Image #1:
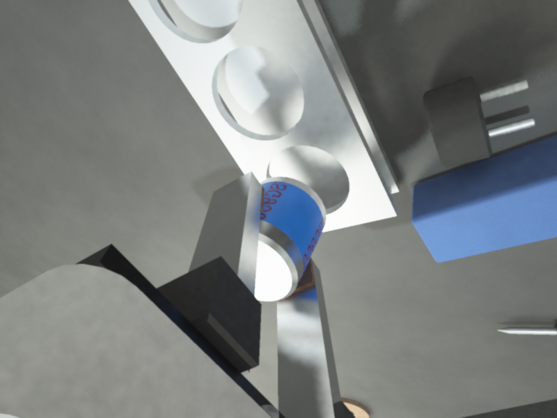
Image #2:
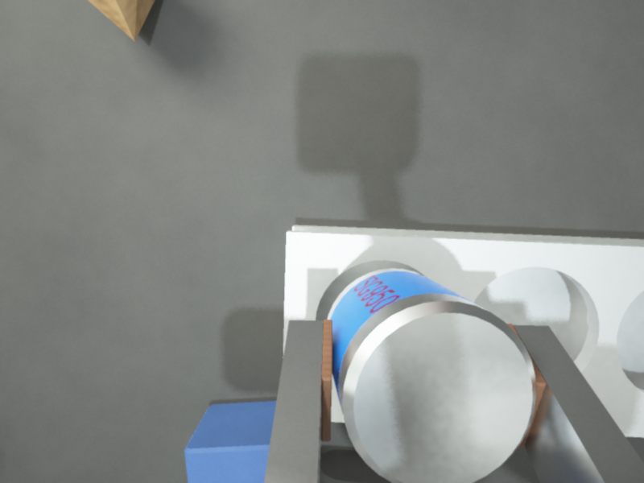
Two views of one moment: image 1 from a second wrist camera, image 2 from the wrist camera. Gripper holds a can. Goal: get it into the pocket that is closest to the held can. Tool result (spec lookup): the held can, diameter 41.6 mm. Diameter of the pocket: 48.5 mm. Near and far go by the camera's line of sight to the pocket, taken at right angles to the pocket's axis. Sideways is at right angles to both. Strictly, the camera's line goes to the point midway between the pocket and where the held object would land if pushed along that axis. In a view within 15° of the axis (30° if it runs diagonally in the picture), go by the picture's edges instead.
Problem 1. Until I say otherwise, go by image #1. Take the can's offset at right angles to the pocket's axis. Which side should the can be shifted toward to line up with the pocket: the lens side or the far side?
the lens side
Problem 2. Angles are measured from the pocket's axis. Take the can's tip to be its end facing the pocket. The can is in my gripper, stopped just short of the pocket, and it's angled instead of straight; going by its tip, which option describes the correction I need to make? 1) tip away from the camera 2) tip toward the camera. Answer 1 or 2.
2
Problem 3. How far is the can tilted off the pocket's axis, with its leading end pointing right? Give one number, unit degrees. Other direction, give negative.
6
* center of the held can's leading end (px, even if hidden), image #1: (289, 208)
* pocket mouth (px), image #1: (306, 183)
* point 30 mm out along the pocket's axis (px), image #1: (292, 217)
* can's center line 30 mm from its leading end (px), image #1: (266, 244)
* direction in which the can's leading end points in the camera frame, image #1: [0.37, -0.55, 0.74]
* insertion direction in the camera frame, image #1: [0.29, -0.62, 0.73]
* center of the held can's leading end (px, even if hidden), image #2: (390, 332)
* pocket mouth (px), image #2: (381, 325)
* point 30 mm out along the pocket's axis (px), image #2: (392, 357)
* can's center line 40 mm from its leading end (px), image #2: (432, 387)
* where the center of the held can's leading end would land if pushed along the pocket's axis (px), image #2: (382, 312)
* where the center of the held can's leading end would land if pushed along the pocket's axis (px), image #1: (299, 185)
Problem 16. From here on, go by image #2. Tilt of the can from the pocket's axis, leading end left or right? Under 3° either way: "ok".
left
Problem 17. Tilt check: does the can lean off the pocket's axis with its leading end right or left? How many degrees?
left, 6°
